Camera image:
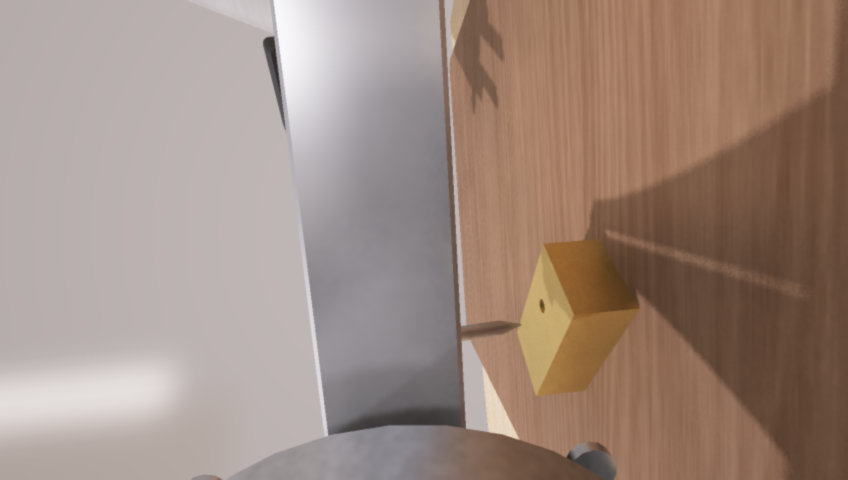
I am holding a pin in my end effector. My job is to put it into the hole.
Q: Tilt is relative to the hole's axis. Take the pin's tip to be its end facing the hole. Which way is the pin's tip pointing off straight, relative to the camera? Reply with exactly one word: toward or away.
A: away

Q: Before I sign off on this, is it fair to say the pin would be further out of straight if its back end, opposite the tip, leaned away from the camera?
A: No

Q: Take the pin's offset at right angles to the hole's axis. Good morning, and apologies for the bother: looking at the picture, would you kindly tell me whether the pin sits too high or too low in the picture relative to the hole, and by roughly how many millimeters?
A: Too low, by 5.0 mm

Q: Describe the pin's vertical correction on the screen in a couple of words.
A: Move it up

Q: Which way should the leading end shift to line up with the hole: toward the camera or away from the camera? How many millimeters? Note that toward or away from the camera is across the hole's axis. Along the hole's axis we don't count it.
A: Away, 8.7 mm

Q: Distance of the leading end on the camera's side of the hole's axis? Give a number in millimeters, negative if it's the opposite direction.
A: 8.7
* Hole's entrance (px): [542, 306]
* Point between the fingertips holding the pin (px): [414, 336]
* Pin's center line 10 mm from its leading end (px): [488, 329]
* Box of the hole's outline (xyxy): [539, 298, 544, 313]
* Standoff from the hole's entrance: 10.1 mm
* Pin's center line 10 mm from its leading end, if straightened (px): [487, 327]
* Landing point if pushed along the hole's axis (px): [554, 321]
